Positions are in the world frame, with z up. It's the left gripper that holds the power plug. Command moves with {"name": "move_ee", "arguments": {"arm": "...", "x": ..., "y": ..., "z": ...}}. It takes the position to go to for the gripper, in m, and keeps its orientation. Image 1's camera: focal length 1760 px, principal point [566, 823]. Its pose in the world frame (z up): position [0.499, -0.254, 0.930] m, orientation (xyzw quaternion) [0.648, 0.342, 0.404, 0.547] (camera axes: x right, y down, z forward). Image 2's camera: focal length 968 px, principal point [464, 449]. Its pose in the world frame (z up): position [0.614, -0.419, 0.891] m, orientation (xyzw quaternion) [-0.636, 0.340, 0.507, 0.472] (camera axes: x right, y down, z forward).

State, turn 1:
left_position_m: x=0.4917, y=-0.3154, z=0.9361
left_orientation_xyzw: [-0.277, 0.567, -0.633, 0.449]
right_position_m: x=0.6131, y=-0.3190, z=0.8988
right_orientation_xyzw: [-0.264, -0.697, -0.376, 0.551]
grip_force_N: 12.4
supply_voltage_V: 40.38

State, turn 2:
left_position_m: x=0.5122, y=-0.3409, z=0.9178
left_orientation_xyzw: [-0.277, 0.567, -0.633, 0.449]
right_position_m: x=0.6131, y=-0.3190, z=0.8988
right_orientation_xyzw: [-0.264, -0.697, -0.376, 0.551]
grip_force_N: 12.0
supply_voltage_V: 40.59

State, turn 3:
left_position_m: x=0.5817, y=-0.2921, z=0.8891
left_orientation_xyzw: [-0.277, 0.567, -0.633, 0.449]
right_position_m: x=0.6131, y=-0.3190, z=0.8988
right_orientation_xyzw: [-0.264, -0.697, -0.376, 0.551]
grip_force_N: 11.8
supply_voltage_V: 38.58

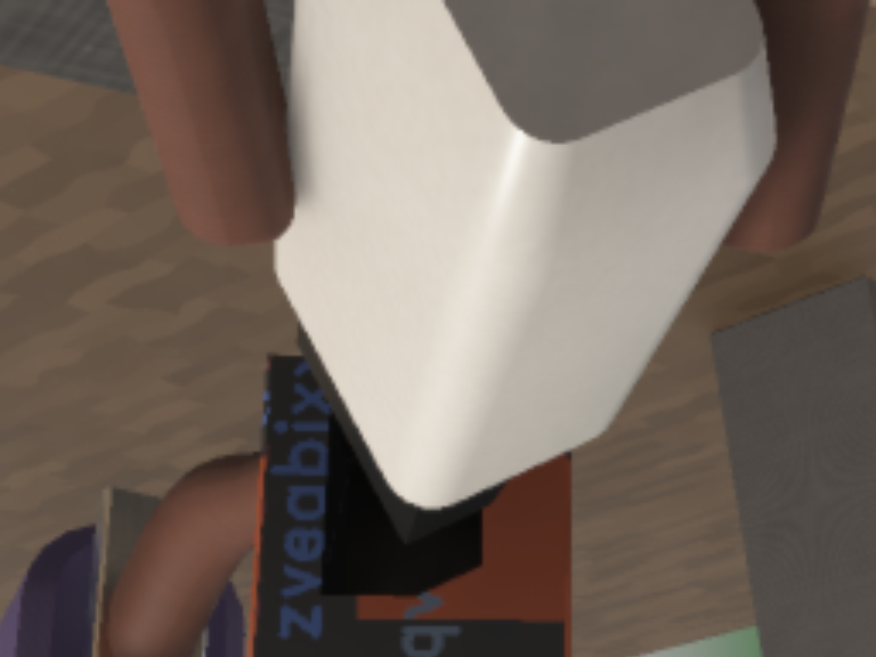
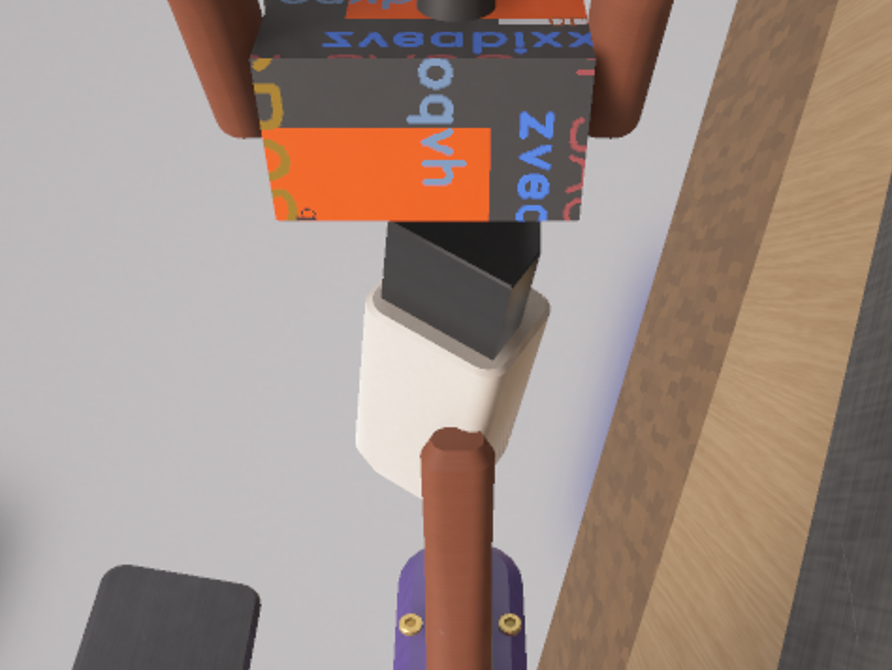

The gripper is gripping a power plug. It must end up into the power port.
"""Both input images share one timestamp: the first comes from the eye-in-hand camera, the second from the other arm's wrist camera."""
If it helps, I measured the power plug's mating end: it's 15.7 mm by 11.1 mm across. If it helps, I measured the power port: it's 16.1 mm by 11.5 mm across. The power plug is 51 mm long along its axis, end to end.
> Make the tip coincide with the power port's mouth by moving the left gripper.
{"name": "move_ee", "arguments": {"arm": "left", "x": 0.5876, "y": -0.2978, "z": 0.8924}}

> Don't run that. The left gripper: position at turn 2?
x=0.5122, y=-0.3409, z=0.9178

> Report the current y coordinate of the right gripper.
-0.3190

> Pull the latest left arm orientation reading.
[-0.277, 0.567, -0.633, 0.449]
